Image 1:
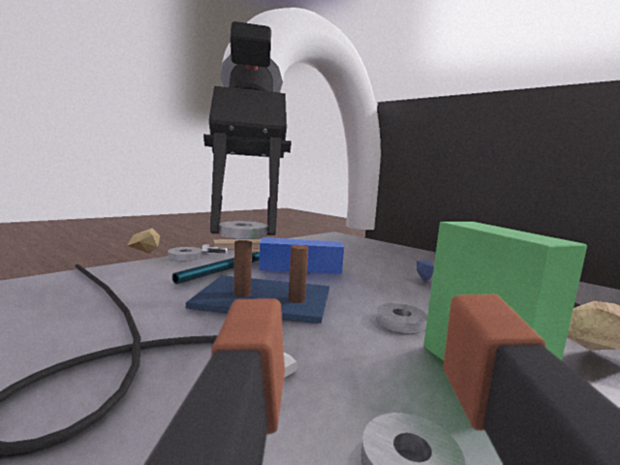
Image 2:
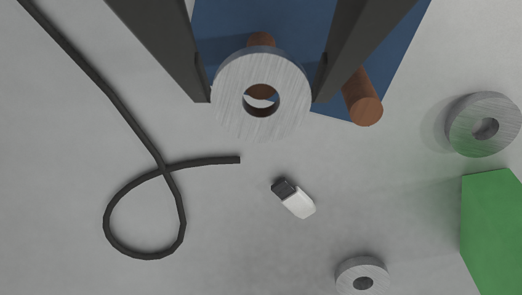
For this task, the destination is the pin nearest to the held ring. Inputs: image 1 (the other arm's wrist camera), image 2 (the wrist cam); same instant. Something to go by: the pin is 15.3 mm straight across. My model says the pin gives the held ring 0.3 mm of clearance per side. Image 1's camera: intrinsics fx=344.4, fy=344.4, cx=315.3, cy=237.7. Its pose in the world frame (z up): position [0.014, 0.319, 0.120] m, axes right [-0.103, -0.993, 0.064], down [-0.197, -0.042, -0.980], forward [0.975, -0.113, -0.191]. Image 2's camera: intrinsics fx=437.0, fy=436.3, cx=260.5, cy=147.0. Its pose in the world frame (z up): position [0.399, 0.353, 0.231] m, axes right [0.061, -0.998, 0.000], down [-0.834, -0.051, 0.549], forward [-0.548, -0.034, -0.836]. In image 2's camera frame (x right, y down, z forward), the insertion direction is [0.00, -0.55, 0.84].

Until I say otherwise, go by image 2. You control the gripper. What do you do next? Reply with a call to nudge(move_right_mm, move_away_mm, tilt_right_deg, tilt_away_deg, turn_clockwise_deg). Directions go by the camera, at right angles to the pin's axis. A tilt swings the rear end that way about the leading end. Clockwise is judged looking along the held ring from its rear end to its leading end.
nudge(0.0, -0.3, 0, 0, 0)
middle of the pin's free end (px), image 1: [243, 241]
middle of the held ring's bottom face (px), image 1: [243, 234]
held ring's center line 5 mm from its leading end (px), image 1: [243, 228]
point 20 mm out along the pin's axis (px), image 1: [243, 219]
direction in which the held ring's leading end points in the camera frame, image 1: [-0.06, 0.98, 0.19]
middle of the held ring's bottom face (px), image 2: [260, 91]
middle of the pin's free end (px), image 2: [261, 84]
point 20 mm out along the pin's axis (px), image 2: [261, 105]
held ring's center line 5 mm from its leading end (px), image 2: [260, 96]
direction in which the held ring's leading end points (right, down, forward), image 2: [0.00, -0.55, 0.84]
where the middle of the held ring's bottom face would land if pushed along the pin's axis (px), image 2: [260, 84]
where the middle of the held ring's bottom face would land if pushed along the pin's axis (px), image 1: [243, 242]
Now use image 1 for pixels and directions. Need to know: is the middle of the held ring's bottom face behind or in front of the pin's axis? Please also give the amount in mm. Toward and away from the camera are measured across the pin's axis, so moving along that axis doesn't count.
in front, 0.3 mm
